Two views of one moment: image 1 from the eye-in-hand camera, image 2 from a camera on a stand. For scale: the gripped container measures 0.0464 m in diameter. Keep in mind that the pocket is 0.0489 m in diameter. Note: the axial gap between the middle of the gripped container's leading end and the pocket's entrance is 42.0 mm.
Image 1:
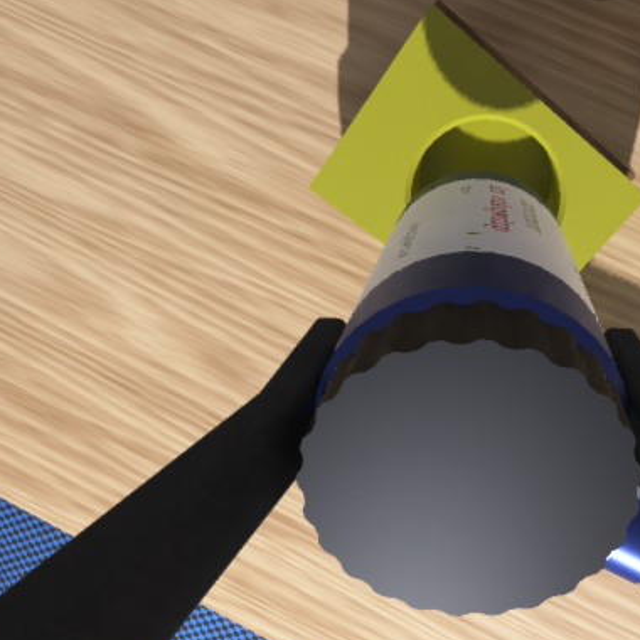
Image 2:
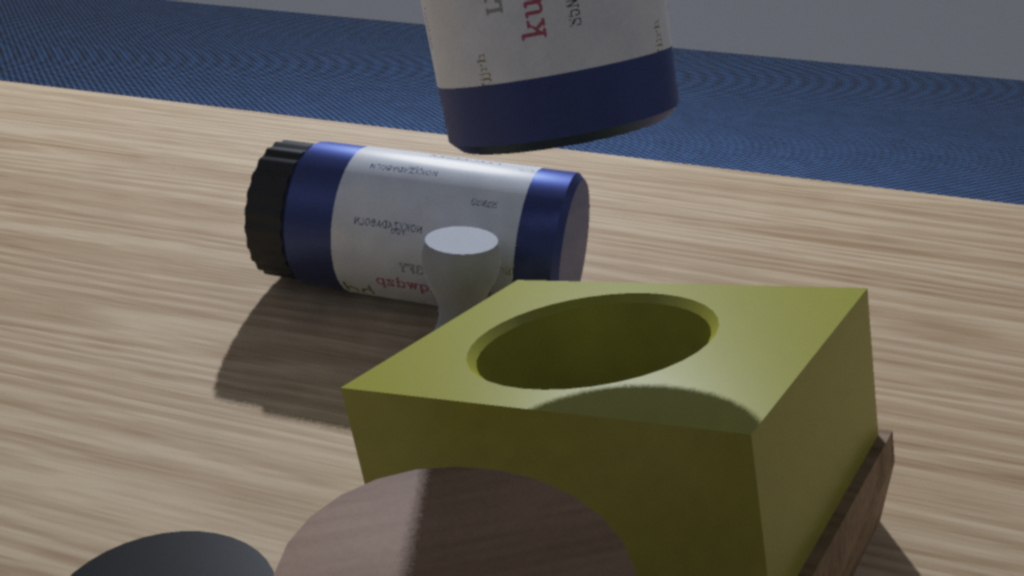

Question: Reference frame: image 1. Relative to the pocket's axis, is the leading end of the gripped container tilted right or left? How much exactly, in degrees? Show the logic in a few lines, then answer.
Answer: Leading end at (477, 257)
50 mm back along its center line: (474, 335)
If it were straight, that would be at (474, 334)
The difference has a component of 0.2 px left
At about 5.07 px/mm, that's 0.2 / 5.07 = 0.0 mm
Its rear end leans asin(0.0 / 50) = 0° that way
So: 0°
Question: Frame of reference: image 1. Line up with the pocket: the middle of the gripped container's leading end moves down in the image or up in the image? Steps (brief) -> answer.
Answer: Leading end at (477, 257), pocket at (485, 200)
Gap along the axis ≈ 42.0 mm
Pushed straight in, it lands at (478, 218)
Its miss has a component of 18.6 px down in the image
Scale that way ≈ 3.06 px/mm
Offset = 18.6 / 3.06 = 6.1 mm
So: Up
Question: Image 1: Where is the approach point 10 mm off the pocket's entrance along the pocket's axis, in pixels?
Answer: (485, 207)
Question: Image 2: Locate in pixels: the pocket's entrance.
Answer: (590, 336)
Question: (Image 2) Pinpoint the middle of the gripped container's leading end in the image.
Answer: (564, 130)
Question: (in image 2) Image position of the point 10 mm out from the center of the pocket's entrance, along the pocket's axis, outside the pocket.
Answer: (583, 290)
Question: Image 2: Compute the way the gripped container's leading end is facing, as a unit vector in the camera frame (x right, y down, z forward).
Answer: [0.18, 0.94, 0.28]
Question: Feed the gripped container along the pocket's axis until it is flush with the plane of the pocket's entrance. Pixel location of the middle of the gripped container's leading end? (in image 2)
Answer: (595, 324)
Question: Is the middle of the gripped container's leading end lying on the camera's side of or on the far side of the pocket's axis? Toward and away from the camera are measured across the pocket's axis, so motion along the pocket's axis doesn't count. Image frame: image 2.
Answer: Far side
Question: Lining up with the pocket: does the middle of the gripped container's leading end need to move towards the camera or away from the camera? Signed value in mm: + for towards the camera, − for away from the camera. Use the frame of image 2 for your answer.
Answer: 6.3
